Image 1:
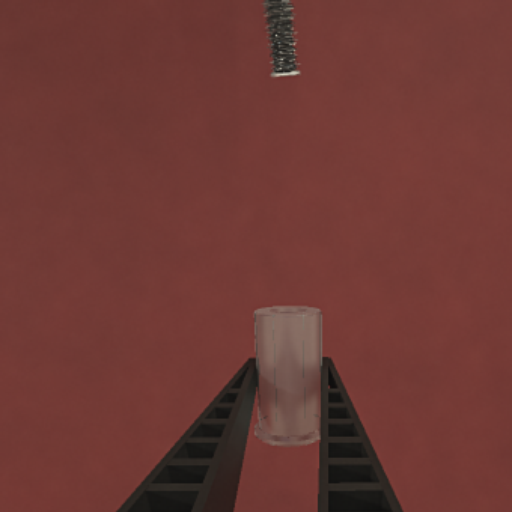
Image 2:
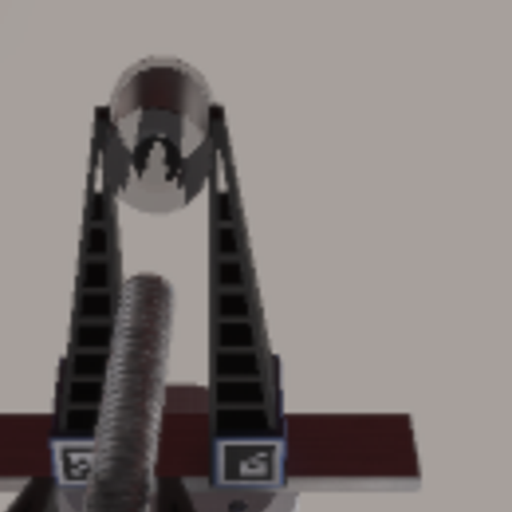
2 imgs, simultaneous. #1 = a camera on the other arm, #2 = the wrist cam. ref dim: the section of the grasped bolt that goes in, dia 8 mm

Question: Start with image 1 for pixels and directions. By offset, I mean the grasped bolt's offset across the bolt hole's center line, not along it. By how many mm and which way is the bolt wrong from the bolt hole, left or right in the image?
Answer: 0.9 mm right

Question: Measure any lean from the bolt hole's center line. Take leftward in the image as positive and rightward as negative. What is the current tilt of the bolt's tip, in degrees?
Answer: -6°

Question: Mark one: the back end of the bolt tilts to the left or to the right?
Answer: left

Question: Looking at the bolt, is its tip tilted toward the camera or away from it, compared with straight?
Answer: away

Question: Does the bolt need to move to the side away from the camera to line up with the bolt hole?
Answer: Yes
